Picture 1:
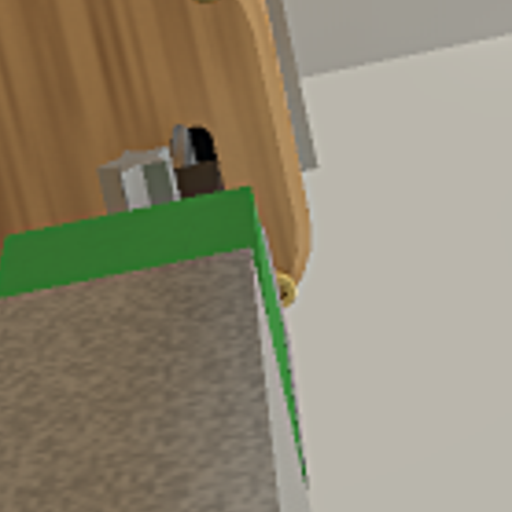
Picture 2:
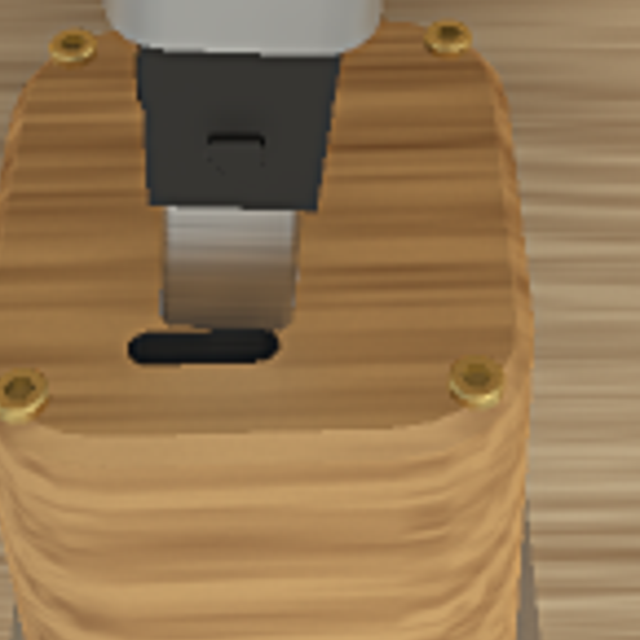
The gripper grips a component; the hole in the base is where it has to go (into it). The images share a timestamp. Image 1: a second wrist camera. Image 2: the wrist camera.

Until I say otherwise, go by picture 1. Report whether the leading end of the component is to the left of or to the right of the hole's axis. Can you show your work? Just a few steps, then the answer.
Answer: Tip at (189, 171), hole at (205, 179)
Gap along the axis ≈ 1.6 mm
Pushed straight in, it lands at (188, 165)
Its miss has a component of 16.4 px left
Scale that way ≈ 9.07 px/mm
Offset = 16.4 / 9.07 = 1.8 mm
Answer: Left

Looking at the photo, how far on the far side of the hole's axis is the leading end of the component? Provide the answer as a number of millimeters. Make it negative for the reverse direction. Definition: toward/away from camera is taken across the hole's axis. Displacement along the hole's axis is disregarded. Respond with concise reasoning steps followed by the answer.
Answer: Picture 1: tip at (189, 171), hole at (205, 179)
Picture 2: tip at (226, 319), hole at (203, 346)
Let g be the gap along the axis, d the offset away from picture 1's camera, and s the offset to the right in picture 1
s ≈ -1.8 mm
In picture 1 it looks -0.9 mm out along the axis: 0.4 g + 0.92 d + 0.01 s = -0.9
In picture 2 it looks 2.0 mm out along the axis: 0.63 g + 0.23 d - 0.74 s = 2.0
Solving: g = 1.7 mm, d = -1.7 mm
Answer: -1.7

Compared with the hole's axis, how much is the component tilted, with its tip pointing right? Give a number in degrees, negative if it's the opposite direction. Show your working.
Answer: Tip at (189, 171)
10 mm back along its center line: (187, 202)
If it were straight, that would be at (190, 210)
The difference has a component of 1.9 px left
At about 9.71 px/mm, that's 1.9 / 9.71 = 0.2 mm
Its tail end leans asin(0.2 / 10) = 1° that way, so its tip points right
Answer: 1
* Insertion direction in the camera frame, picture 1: [0.00, -0.23, 0.97]
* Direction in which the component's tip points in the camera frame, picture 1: [0.02, -0.15, 0.99]
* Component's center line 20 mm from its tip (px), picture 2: (235, 150)
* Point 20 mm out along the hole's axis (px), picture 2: (187, 180)
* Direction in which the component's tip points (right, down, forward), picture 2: [-0.09, 0.81, 0.59]
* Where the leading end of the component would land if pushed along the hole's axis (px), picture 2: (227, 332)
